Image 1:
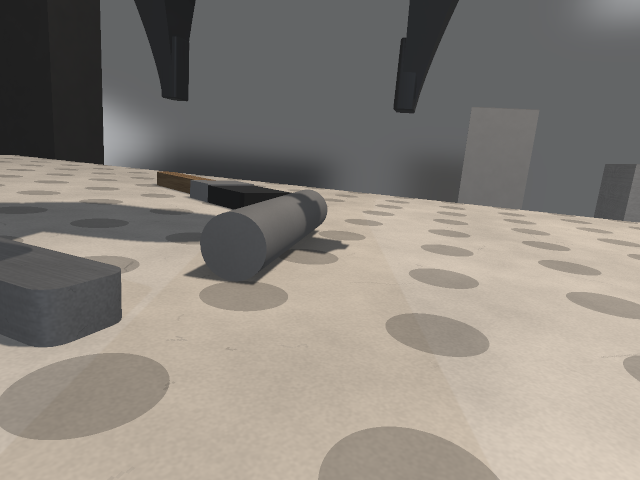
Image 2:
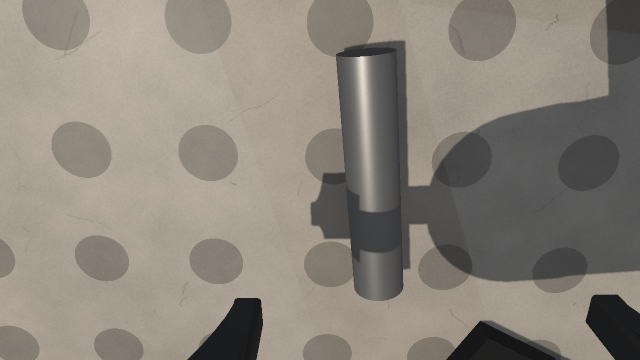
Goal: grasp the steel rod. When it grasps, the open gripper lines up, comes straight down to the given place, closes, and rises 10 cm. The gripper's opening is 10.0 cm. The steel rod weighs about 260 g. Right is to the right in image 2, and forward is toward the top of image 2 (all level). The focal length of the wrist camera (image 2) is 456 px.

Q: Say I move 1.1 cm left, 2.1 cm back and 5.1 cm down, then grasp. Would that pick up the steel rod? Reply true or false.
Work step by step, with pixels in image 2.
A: Open fingertips: [253, 273] and [486, 270]
Their height above the table: 0.8 cm
Way in: clear.
The fingers overlap it by 1.3 cm from their tips.
Width at the pads: 2.0 cm
Once gripped, the pads press on it head-on.
Weight: about 260 g
Center of mass: [372, 181], 4.4 cm horizontally from the middle of where it's gripped
The pads can hold that.
Answer: true
